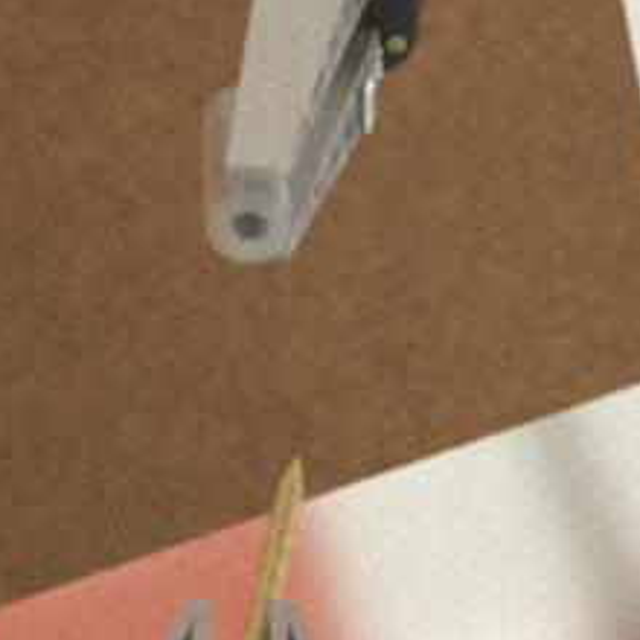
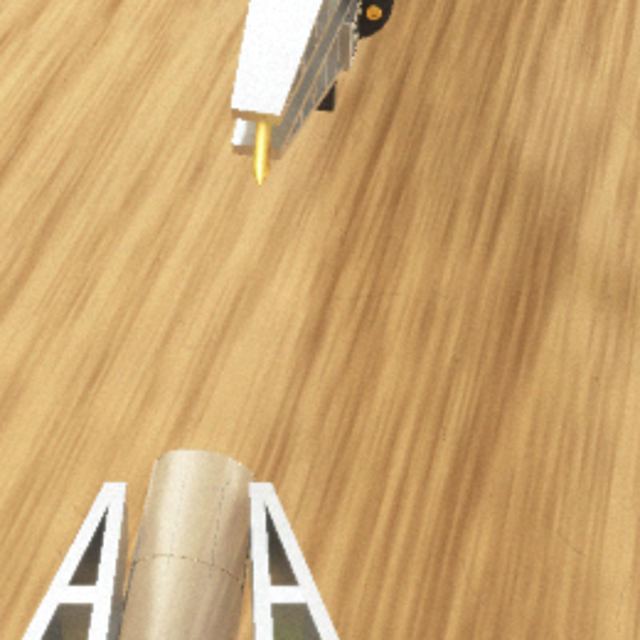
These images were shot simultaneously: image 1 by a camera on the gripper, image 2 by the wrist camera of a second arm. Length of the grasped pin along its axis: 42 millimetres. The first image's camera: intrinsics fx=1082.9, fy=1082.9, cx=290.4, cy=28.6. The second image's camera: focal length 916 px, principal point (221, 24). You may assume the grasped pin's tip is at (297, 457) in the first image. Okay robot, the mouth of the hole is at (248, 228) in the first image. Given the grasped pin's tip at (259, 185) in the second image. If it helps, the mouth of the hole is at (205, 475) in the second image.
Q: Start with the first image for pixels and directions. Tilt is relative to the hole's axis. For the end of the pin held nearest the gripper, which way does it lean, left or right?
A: left

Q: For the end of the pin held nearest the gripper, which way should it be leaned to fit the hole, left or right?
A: right

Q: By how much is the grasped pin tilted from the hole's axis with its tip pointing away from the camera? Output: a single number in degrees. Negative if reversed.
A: -4.2

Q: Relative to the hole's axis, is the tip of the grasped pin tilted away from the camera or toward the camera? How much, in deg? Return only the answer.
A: Toward, 4.2°

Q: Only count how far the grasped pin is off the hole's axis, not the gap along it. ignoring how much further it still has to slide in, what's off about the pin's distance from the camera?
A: it's too close

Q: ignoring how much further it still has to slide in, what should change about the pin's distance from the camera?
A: make it farther
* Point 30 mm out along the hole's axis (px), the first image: (256, 337)
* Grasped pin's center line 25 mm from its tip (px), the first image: (259, 627)
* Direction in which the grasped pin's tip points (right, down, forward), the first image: [0.19, -0.51, 0.84]
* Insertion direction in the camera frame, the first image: [-0.08, -0.44, 0.90]
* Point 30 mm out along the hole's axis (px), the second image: (233, 312)
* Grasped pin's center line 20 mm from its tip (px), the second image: (263, 136)
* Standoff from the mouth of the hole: 57 mm
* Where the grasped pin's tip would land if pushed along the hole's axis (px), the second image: (213, 461)
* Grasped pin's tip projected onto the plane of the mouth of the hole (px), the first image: (272, 220)

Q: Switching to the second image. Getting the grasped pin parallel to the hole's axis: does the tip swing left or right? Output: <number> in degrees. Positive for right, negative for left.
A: -2.9

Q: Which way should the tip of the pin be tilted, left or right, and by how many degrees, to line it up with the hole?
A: Left, 2.9 degrees
